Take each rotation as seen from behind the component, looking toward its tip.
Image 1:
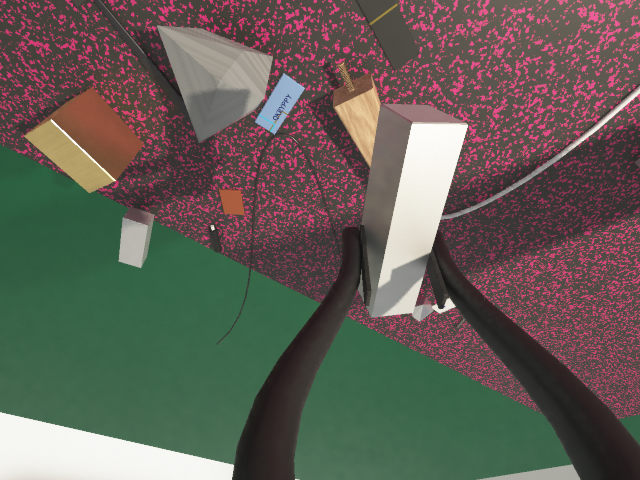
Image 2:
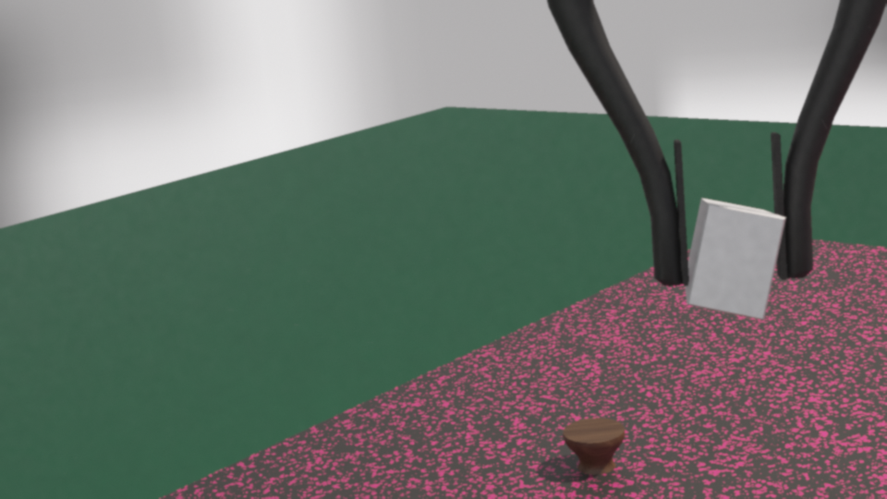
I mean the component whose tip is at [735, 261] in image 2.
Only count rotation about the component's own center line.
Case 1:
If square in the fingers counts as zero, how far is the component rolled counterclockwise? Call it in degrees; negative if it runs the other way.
15
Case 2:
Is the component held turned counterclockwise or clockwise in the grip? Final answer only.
counterclockwise
